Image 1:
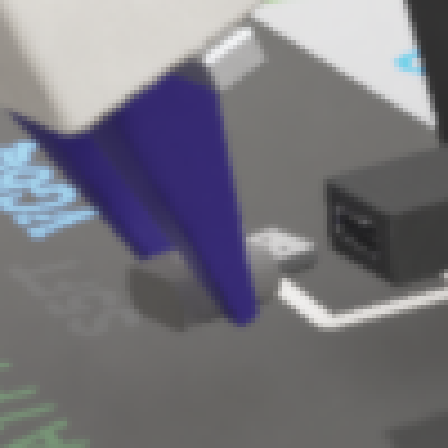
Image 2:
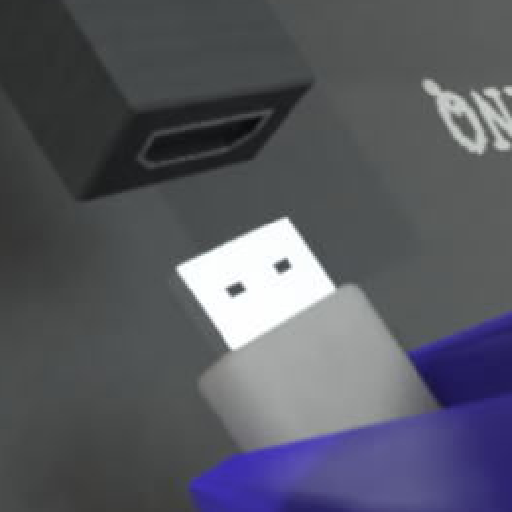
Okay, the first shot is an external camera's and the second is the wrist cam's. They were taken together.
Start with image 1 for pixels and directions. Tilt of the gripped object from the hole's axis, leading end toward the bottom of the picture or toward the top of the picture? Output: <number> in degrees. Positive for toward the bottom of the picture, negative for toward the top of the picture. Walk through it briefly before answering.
Leading end at [296, 249]
20 mm back along its center line: [200, 282]
If it were straight, that would be at [196, 277]
The difference has a component of 5.6 px toward the bottom of the picture
At about 5.78 px/mm, that's 5.6 / 5.78 = 1.0 mm
Its back end leans asin(1.0 / 20) = 3° that way, so its leading end points toward the top of the picture
=> -3
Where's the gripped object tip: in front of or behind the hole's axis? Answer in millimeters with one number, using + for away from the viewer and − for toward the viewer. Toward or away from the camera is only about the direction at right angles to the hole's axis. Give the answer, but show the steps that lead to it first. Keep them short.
Image 1: leading end at [296, 249], hole at [358, 232]
Image 2: leading end at [223, 250], hole at [203, 140]
Let g be the gap along the axis, d the offset away from image 1's camera, and s the offset downward in image 1
s ≈ -0.1 mm
In image 1 it looks 11.3 mm out along the axis: 0.89 g + 0.46 d = 11.3
In image 2 it looks -4.1 mm across the axis (right is positive): -0.94 d - 0.35 s = -4.1
Solving: g = 10.4 mm, d = 4.4 mm
=> 4.4
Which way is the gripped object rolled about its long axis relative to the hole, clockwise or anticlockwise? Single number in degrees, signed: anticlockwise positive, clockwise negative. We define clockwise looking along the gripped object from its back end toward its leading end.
5
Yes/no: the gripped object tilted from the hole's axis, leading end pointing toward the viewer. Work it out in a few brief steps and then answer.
Leading end at [296, 249]
20 mm back along its center line: [200, 282]
If it were straight, that would be at [196, 277]
The difference has a component of 2.0 px toward the viewer
At about 2.35 px/mm, that's 2.0 / 2.35 = 0.9 mm
Its back end leans asin(0.9 / 20) = 3° that way, so its leading end points away from the viewer
=> No
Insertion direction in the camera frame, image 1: [0.88, -0.27, 0.38]
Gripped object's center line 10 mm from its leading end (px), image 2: [283, 338]
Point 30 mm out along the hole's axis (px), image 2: [372, 400]
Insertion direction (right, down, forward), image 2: [-0.54, -0.84, 0.00]
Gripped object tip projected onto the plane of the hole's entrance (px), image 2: [163, 158]
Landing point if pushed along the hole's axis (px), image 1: [347, 235]
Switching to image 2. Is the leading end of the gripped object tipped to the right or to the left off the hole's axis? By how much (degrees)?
Left, 1 degree
